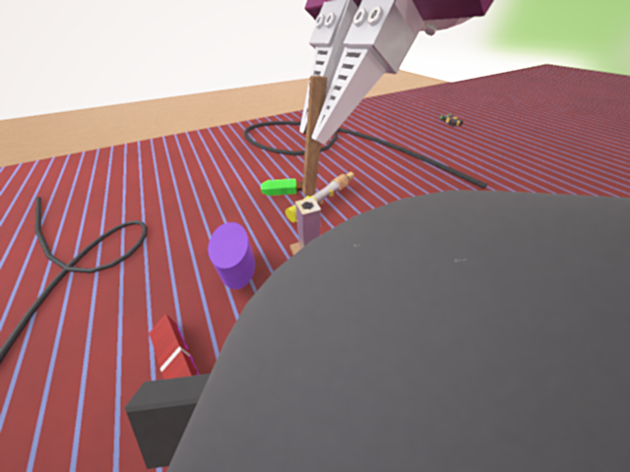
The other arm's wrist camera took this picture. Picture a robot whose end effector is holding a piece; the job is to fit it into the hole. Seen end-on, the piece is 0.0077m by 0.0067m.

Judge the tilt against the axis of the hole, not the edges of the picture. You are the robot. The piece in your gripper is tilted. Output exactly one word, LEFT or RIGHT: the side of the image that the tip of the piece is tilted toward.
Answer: LEFT
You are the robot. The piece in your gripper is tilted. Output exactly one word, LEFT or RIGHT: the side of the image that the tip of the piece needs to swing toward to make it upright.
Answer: RIGHT
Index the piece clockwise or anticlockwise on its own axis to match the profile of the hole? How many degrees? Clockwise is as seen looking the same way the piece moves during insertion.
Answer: Can't tell exactly from this view: probably between 25° clockwise and 6° anticlockwise. I'd look again from closer, or from another side.
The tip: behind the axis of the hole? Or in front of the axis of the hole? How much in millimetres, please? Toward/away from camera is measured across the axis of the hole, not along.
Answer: In front, 4.2 mm
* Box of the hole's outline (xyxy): [301, 201, 314, 209]
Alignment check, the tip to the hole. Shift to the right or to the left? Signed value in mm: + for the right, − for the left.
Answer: -0.9
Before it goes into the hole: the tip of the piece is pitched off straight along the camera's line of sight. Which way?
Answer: Toward the lens
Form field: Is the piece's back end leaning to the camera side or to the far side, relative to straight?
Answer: The back end leans 8° to the far side.
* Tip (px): (308, 194)
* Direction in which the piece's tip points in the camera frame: [-0.09, 0.79, 0.61]
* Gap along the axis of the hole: 11.7 mm
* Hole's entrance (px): (307, 205)
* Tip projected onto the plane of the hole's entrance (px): (309, 209)
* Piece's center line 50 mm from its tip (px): (317, 92)
